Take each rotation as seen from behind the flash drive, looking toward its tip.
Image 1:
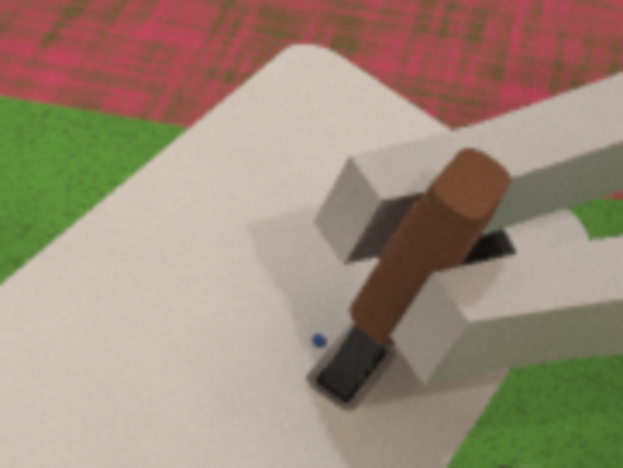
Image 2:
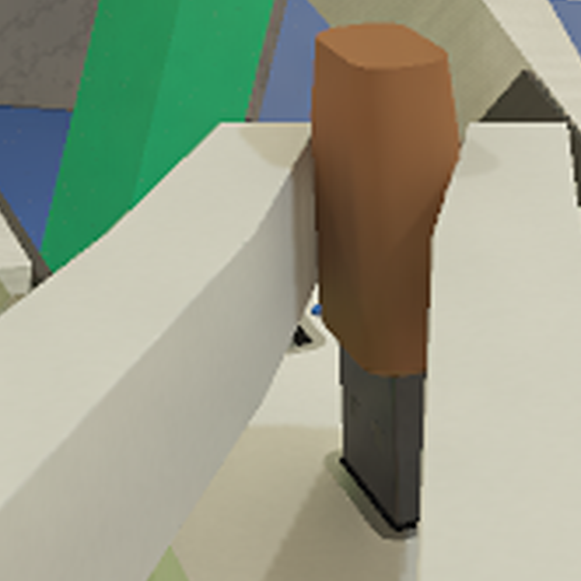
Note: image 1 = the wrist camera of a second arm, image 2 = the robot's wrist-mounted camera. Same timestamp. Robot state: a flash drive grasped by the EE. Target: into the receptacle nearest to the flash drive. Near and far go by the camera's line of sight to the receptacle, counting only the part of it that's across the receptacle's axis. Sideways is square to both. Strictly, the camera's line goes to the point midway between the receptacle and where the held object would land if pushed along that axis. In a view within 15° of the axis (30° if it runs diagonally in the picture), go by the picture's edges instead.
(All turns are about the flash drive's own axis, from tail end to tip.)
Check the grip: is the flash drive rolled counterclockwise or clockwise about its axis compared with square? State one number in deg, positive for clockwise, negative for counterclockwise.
-29
